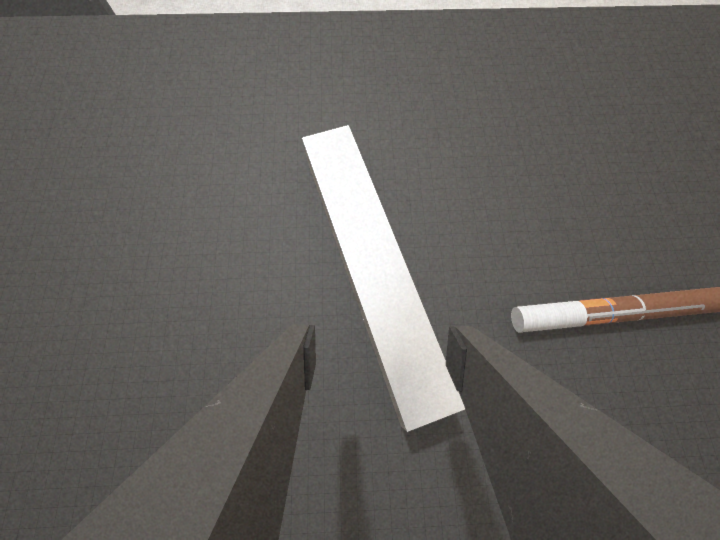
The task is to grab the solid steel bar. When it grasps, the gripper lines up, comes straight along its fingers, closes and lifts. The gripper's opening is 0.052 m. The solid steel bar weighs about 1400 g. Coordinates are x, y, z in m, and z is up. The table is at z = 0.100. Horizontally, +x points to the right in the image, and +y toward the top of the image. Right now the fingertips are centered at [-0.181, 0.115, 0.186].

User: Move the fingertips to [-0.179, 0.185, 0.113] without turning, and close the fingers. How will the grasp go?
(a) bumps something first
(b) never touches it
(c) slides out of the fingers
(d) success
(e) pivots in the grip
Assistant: e

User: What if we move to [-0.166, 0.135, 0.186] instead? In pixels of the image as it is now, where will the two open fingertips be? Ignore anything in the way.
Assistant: [354, 295] and [480, 297]

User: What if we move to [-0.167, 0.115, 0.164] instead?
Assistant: [351, 349] and [464, 351]

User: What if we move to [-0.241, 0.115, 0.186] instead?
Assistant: [163, 344] and [295, 345]
